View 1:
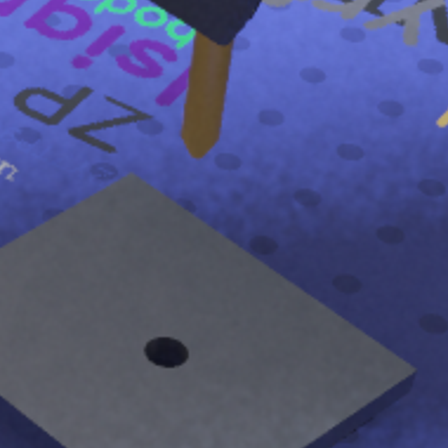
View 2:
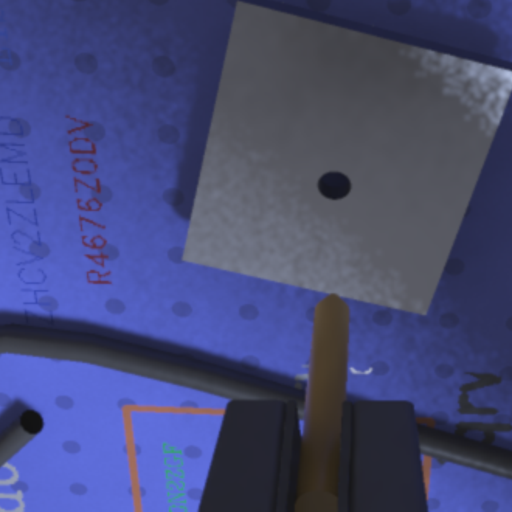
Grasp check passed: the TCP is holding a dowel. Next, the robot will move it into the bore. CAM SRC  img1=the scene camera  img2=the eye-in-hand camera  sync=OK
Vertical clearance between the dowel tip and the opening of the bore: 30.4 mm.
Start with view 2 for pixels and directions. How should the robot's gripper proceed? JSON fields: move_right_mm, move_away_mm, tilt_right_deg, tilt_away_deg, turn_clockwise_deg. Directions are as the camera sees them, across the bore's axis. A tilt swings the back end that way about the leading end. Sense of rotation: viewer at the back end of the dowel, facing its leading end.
{"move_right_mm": -1.6, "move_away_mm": 2.1, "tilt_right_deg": -1, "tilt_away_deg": 3, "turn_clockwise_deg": 0}
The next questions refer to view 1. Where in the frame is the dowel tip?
(197,154)
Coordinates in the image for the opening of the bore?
(166,352)
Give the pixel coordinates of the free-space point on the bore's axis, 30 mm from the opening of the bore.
(204,171)
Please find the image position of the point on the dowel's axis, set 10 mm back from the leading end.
(207,84)
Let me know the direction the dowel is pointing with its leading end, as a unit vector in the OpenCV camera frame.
[0.03, 0.71, 0.71]
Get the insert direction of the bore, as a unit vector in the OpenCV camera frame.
[0.00, 0.67, 0.74]
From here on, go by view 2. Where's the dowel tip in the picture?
(333,298)
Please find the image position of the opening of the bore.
(334,185)
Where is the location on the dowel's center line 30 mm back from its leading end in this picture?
(319,488)
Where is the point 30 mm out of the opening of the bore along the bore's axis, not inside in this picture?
(320,307)
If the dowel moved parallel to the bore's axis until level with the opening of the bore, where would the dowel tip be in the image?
(344,175)
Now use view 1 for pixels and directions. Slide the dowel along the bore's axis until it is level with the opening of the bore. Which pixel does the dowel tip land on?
(159,338)
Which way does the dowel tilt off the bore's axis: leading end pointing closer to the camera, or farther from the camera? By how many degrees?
Closer, 2 deg
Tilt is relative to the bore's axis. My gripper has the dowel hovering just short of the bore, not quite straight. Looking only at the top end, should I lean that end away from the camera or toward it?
Toward the camera.
